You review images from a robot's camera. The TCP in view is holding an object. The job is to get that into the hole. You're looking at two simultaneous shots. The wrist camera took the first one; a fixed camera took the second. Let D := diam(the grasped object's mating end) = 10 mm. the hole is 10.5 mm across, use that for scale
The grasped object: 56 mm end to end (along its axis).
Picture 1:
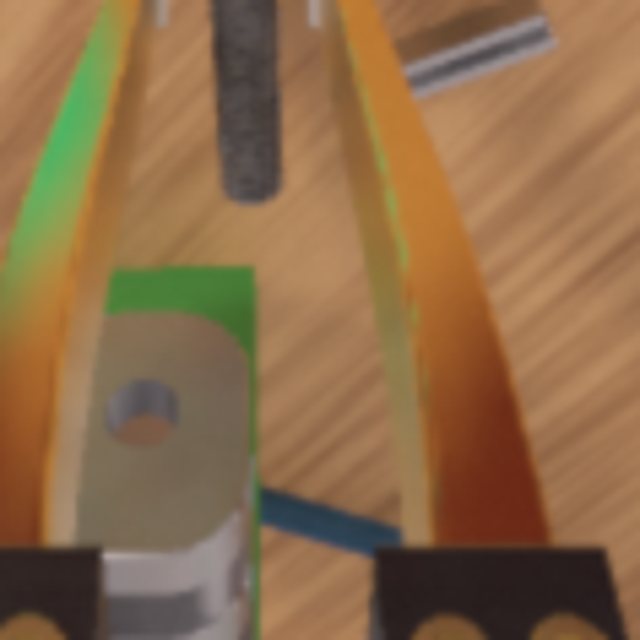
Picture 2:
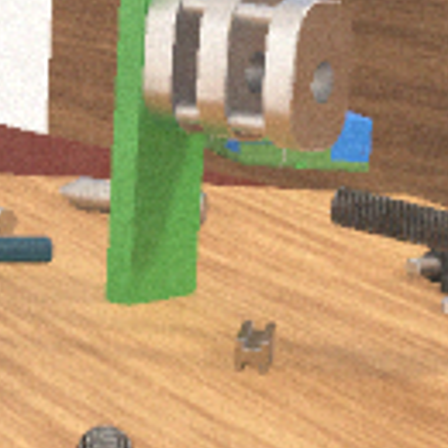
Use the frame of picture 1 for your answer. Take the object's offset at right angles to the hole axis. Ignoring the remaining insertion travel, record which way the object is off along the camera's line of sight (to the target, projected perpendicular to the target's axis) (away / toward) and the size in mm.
Away, 26.0 mm
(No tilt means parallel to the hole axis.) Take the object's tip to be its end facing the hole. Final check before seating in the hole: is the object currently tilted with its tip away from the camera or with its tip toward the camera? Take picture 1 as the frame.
It is tilted with its tip 3° toward the camera.
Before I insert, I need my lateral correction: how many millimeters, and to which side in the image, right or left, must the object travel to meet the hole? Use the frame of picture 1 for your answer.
17.3 mm, left
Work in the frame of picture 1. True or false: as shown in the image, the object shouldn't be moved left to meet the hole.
False
